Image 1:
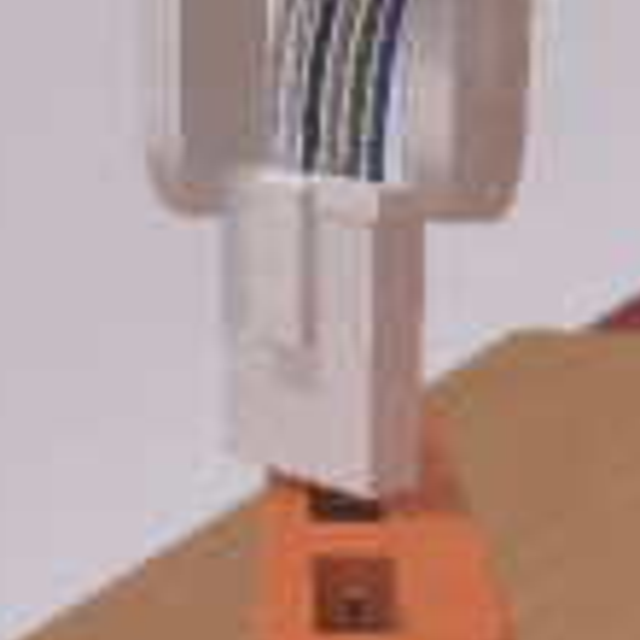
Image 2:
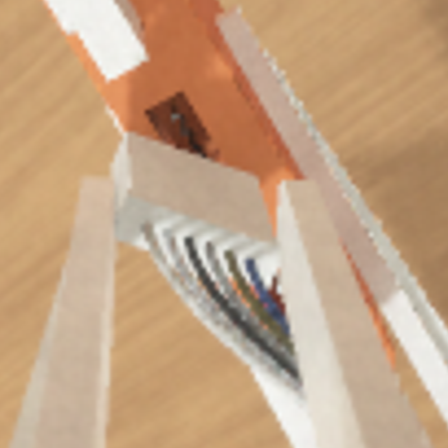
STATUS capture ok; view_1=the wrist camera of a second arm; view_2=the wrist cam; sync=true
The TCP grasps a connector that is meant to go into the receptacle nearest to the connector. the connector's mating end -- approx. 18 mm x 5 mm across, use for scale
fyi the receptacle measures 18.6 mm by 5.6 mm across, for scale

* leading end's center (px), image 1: (318, 472)
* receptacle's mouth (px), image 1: (345, 495)
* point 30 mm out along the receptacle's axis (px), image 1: (348, 90)
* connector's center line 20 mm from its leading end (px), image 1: (319, 209)
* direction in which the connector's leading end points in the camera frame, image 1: [0.00, 0.93, 0.38]
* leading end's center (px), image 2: (184, 169)
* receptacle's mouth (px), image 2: (199, 160)
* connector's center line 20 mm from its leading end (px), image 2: (196, 234)
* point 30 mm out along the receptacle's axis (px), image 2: (214, 247)
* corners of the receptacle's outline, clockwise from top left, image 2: (144, 111), (182, 90), (253, 208), (216, 228)
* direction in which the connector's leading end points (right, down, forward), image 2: [-0.06, -0.37, 0.93]
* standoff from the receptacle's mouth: 1.7 mm
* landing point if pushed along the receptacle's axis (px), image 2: (183, 165)
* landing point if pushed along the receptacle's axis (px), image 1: (318, 494)
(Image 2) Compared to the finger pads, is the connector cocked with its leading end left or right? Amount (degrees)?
left, 3°
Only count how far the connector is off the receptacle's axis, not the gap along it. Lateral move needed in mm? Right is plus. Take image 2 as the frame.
2.1 mm
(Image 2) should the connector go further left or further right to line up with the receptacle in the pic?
further right
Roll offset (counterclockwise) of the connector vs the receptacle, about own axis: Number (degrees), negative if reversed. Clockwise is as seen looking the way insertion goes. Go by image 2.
38
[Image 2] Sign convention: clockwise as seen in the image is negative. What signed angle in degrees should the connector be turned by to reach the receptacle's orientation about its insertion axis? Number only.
-38
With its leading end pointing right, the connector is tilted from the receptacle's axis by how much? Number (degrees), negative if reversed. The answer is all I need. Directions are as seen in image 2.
-1
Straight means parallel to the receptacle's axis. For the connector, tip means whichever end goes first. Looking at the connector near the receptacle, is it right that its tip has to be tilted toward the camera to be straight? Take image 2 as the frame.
No
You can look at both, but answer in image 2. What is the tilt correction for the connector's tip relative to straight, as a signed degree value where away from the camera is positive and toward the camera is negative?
+3°
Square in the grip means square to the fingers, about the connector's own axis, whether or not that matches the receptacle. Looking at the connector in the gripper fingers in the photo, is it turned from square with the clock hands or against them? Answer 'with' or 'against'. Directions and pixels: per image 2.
with
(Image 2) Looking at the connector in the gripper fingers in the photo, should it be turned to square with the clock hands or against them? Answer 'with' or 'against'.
against
